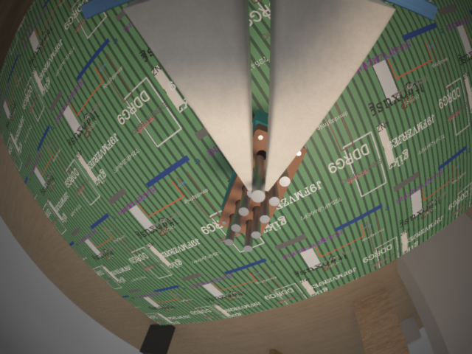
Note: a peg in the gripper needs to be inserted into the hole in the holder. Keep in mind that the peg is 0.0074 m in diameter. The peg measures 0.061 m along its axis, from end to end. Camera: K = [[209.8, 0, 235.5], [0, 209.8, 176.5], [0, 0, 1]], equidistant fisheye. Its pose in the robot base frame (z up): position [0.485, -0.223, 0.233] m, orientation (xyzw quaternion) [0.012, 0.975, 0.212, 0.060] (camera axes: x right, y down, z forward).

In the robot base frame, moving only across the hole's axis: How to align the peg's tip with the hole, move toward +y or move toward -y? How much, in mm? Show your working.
Move to the right ≈ 1.9 mm, along [-1.00, 0.02, 0.00]
Move further from the camera ≈ -1.9 mm, along [0.02, 1.00, 0.00]
y: 1.9 × 0.02 + -1.9 × 1.0 = -1.9 mm
Answer: -y, 1.9 mm
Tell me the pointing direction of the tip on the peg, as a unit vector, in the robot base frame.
[0.00, 0.02, -1.00]
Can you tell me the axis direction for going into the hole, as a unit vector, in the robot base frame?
[0.00, 0.00, -1.00]
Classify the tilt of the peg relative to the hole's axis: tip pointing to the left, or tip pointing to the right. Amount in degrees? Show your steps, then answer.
Tip at (259, 159)
50 mm back along its center line: (258, 187)
If it were straight, that would be at (258, 189)
The difference has a component of 0.0 px to the right
At about 1.75 px/mm, that's 0.0 / 1.75 = 0.0 mm
Its rear end leans asin(0.0 / 50) = 0° that way
Answer: 0°
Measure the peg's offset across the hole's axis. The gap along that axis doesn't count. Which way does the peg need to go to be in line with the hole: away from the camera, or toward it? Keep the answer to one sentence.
It needs to go toward the camera.
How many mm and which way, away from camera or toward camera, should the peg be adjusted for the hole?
1.9 mm toward the camera.
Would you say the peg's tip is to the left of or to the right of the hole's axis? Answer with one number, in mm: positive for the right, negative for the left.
-1.9
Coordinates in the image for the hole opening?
(261, 155)
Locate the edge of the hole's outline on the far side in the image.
(261, 160)
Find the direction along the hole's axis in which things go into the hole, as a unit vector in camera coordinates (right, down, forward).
[0.11, -0.41, 0.90]
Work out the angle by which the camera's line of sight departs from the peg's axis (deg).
19°
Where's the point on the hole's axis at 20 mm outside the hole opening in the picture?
(261, 164)
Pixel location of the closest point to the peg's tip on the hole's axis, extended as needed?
(261, 157)
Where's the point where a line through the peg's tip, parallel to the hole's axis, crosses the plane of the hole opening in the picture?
(259, 157)
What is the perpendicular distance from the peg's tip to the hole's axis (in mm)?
2.7 mm
